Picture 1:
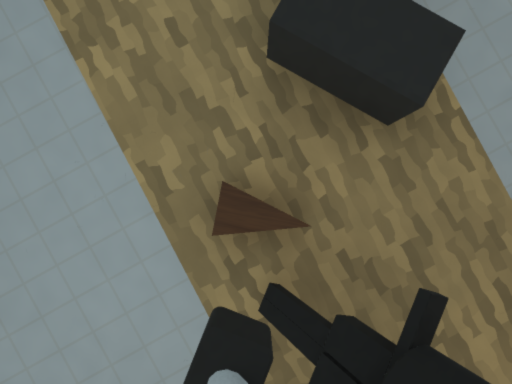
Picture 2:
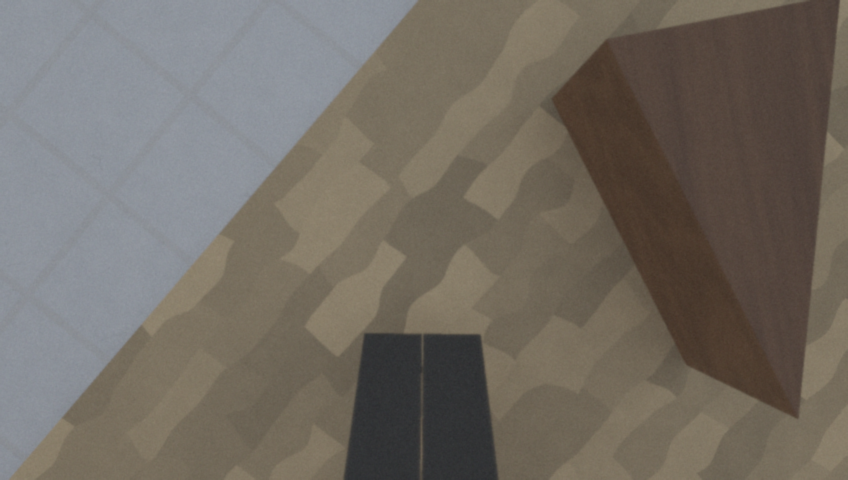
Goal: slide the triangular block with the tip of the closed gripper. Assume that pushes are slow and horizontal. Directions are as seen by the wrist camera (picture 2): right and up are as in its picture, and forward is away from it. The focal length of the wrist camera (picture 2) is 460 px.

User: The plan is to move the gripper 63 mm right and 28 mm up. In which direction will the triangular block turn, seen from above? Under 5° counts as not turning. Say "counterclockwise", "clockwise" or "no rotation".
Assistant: counterclockwise

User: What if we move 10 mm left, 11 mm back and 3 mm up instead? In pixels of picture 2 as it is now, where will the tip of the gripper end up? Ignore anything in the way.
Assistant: (370, 350)
